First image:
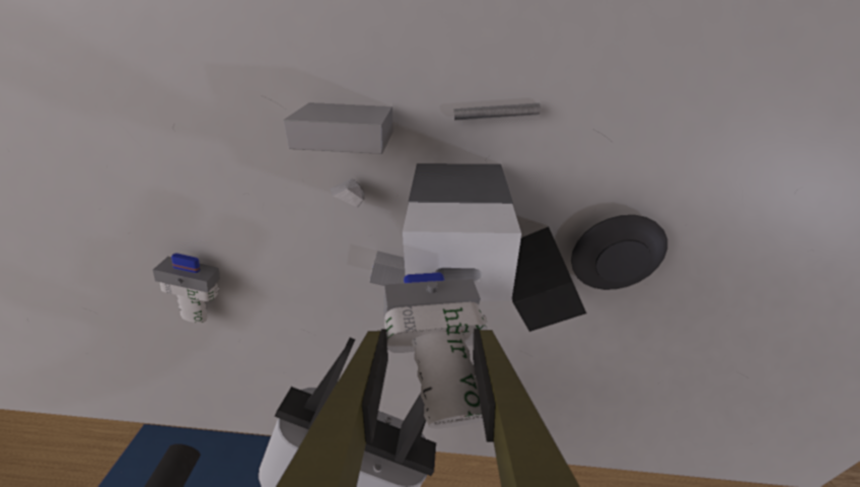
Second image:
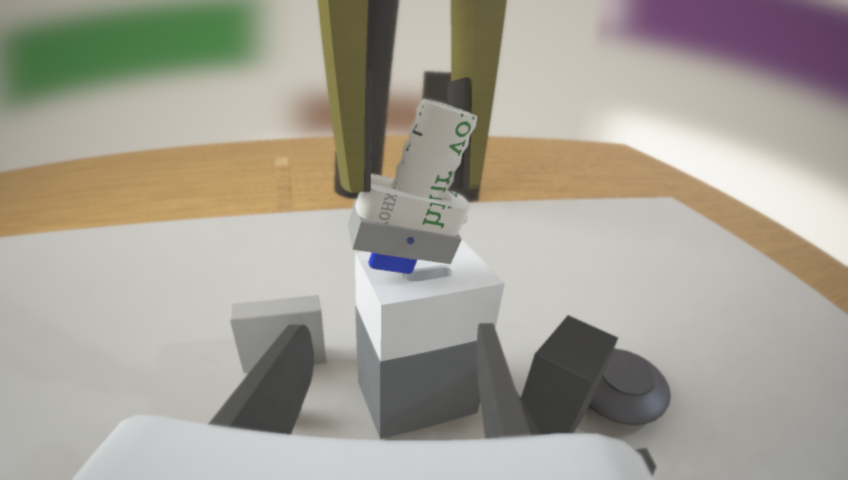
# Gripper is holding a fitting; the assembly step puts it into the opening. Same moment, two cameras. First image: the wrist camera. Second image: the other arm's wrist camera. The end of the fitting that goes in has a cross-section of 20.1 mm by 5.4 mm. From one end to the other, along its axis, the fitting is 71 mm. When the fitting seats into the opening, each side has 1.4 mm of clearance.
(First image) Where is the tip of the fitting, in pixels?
(423, 276)
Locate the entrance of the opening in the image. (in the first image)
(458, 275)
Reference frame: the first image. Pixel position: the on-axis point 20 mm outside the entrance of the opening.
(459, 302)
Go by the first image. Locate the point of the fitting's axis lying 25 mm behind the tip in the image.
(433, 316)
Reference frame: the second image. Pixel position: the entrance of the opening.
(429, 272)
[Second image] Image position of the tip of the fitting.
(390, 268)
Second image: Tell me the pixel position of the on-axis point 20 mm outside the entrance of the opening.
(433, 231)
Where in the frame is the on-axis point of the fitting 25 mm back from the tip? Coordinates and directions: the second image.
(409, 217)
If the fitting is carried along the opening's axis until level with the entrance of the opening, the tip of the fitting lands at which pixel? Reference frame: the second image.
(390, 276)
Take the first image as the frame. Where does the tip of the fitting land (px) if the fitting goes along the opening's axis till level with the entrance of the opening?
(423, 271)
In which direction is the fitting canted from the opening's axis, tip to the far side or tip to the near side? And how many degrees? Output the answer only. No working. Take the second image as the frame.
2 deg to the far side
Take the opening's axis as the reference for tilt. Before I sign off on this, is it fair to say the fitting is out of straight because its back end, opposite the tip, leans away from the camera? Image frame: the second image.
No
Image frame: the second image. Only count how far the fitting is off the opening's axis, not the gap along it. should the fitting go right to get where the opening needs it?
yes
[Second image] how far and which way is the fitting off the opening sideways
17.0 mm left
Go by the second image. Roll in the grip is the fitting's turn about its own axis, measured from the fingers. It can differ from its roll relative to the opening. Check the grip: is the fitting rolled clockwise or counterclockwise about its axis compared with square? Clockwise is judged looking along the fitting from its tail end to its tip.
Clockwise
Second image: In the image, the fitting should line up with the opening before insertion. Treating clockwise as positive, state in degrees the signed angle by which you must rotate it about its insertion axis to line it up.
-6°
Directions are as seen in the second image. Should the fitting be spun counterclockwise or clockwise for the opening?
Counterclockwise
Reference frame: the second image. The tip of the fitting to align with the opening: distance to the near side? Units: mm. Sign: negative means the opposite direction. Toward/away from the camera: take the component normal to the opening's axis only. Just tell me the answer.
-4.7
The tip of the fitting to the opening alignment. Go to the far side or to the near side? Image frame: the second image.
Far side
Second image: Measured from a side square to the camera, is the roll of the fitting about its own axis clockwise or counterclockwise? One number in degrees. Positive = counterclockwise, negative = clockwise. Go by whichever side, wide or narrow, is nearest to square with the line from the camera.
22
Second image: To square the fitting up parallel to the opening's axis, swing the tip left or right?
Right
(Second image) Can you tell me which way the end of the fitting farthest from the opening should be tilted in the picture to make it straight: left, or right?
Left
